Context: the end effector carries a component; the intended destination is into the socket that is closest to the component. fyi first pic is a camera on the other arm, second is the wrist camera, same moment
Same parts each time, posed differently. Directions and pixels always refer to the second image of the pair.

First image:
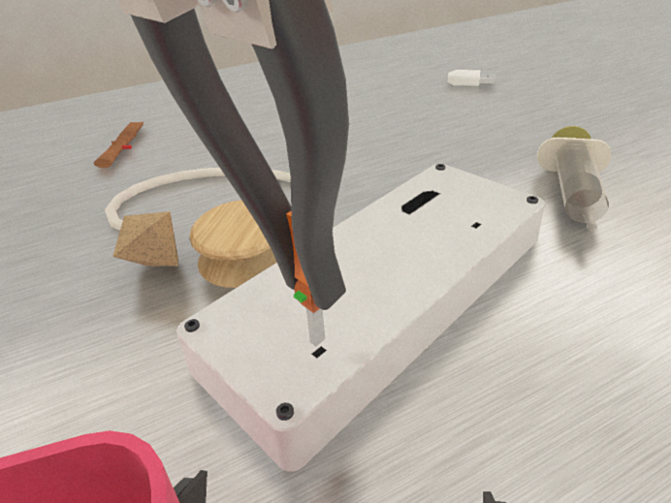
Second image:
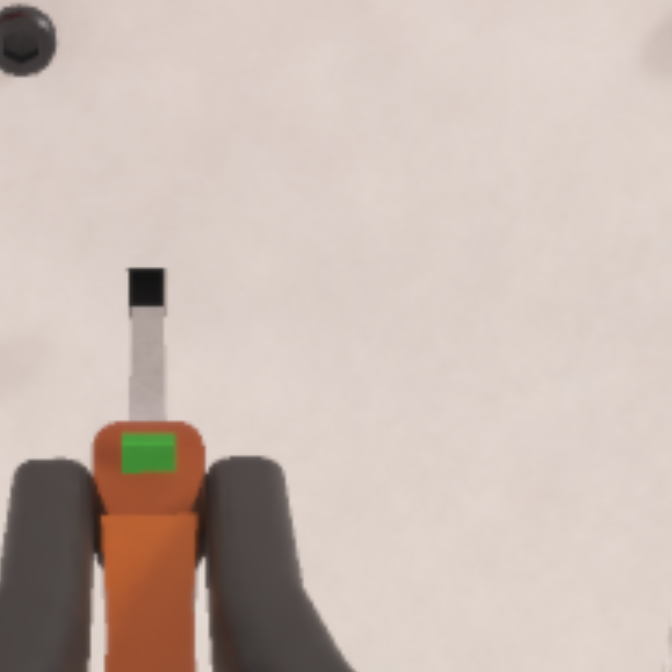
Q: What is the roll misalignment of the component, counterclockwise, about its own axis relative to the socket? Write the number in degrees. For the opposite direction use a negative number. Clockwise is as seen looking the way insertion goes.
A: 0
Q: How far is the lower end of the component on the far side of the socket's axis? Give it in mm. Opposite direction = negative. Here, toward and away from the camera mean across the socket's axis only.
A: 0.0
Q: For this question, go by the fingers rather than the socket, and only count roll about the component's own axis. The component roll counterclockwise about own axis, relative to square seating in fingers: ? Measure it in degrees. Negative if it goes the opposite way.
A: 0
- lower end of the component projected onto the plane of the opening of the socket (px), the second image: [146, 293]
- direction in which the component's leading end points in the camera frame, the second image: [0.00, -0.54, 0.84]

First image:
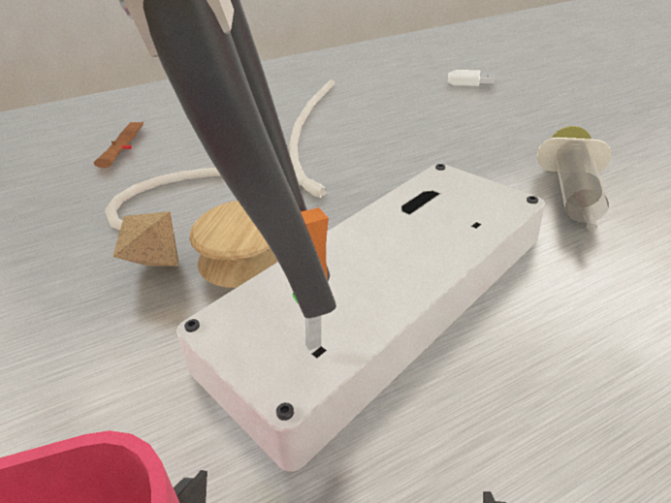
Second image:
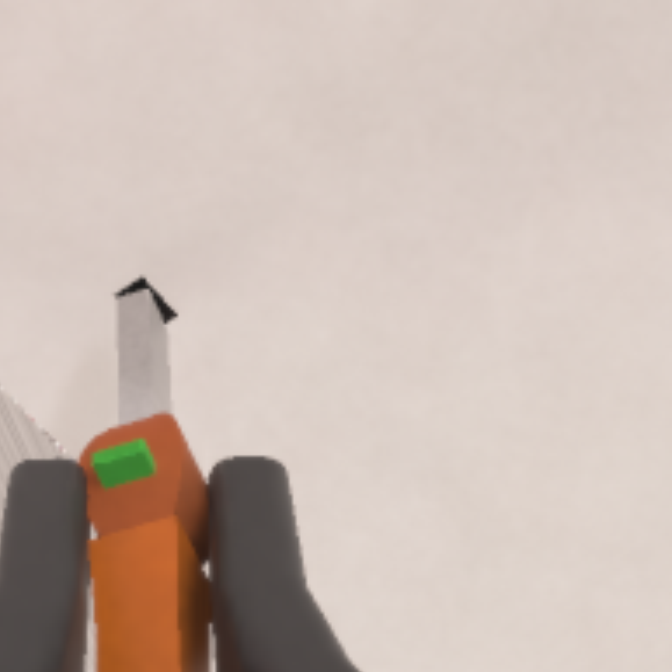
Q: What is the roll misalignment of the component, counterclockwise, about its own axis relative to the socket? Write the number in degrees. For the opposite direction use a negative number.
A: -17
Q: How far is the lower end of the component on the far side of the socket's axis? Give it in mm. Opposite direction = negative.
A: -1.6
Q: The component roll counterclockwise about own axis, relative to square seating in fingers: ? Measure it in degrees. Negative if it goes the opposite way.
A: 20
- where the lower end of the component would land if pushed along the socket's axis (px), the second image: [142, 288]
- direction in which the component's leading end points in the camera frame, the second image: [-0.02, -0.60, 0.80]

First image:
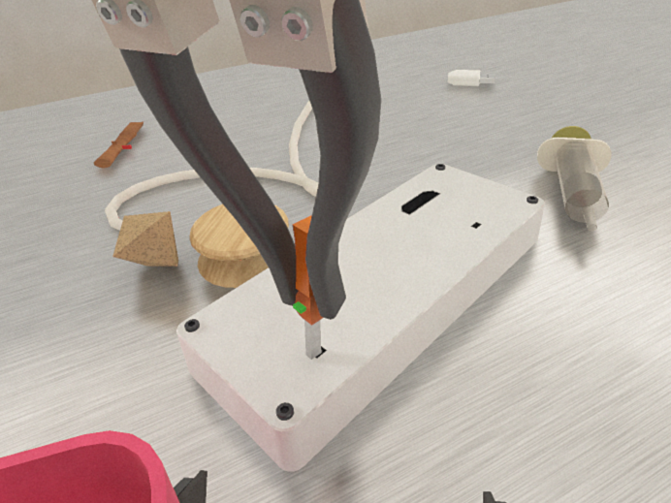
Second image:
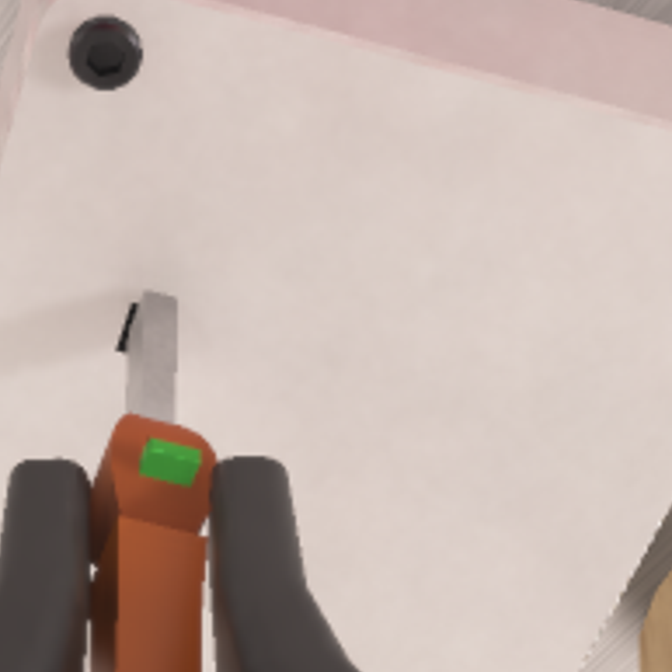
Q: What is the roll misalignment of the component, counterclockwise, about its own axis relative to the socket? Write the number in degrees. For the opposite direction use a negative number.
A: -1
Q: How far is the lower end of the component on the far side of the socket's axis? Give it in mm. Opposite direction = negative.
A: -1.9
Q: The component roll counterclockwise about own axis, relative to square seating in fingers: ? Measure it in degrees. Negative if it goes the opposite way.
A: -18
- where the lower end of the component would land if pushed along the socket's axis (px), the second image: [152, 309]
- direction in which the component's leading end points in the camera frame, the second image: [0.02, -0.60, 0.80]

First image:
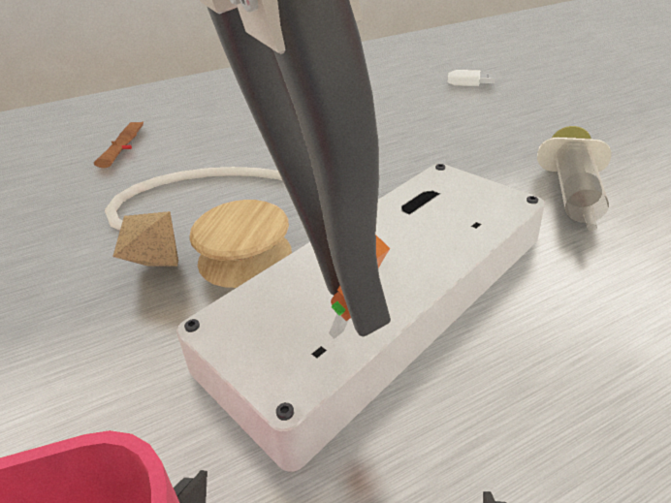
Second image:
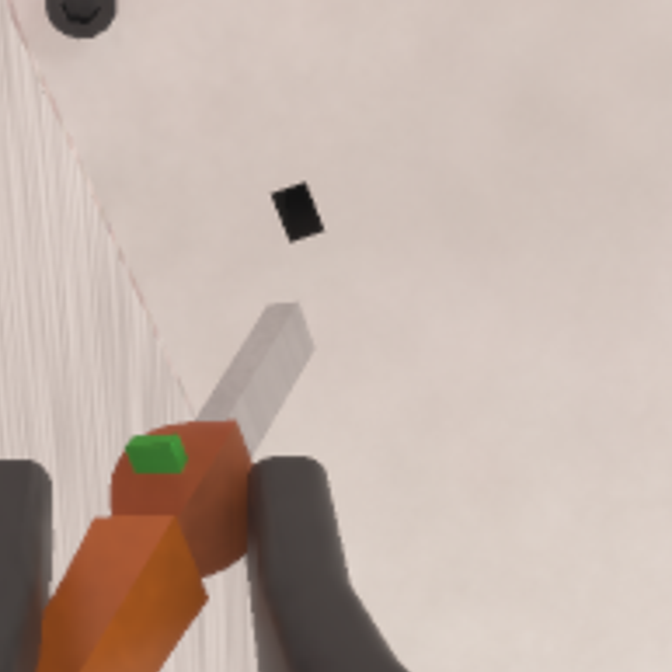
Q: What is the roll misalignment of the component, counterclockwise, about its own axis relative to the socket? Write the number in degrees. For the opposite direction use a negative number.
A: -1
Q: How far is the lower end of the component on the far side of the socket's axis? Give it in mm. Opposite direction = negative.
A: 6.2
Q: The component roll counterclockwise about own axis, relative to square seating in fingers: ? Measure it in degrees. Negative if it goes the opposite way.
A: 21
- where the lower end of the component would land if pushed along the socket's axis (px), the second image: [288, 282]
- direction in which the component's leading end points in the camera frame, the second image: [0.39, -0.56, 0.73]

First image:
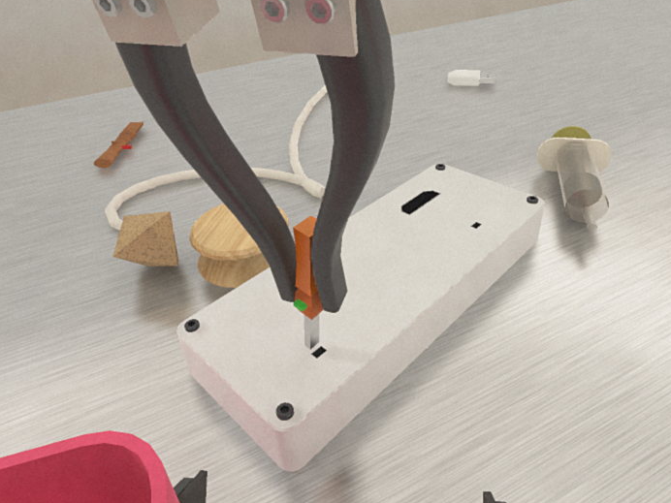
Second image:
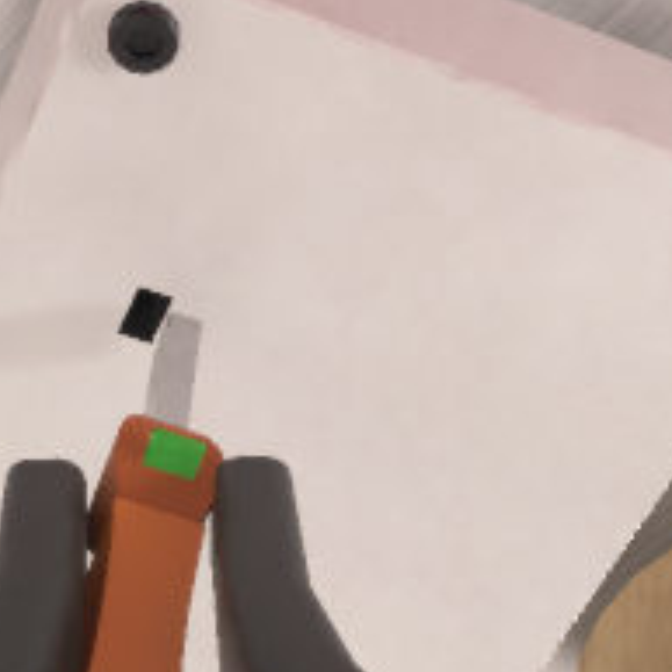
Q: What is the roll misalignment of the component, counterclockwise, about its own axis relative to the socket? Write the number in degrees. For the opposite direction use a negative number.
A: 4
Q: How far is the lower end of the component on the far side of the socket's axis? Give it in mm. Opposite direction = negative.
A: 0.5
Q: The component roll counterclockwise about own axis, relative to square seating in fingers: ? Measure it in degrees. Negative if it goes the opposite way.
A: -19
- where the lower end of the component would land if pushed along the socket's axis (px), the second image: [177, 320]
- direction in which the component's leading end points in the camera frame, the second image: [0.10, -0.51, 0.86]

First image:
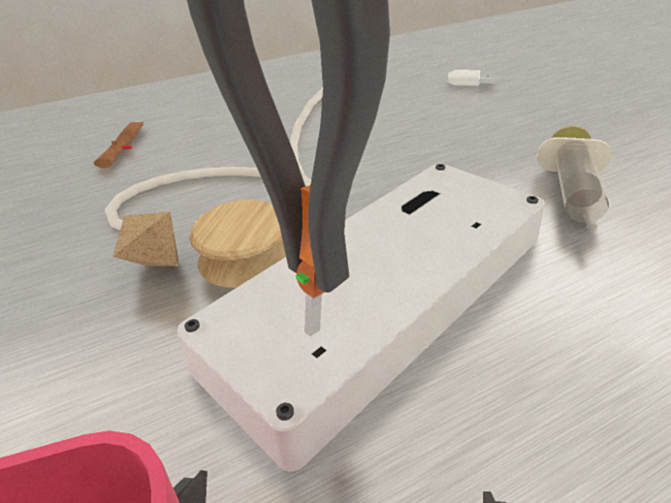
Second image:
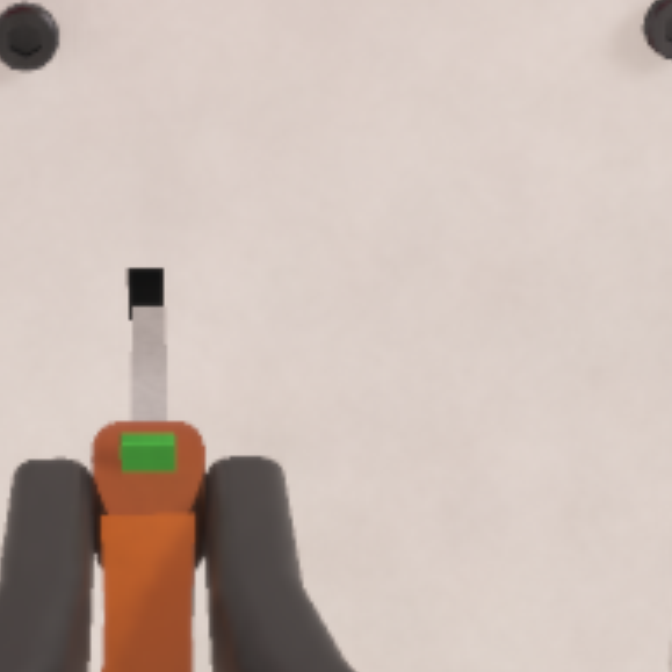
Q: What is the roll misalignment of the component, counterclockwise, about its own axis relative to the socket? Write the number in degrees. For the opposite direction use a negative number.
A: 0
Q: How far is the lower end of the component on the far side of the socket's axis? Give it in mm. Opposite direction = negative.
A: -1.6
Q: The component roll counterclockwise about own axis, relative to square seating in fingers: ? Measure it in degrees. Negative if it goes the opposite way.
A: 0
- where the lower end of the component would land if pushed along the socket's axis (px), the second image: [148, 276]
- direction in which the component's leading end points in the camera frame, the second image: [0.01, -0.54, 0.84]
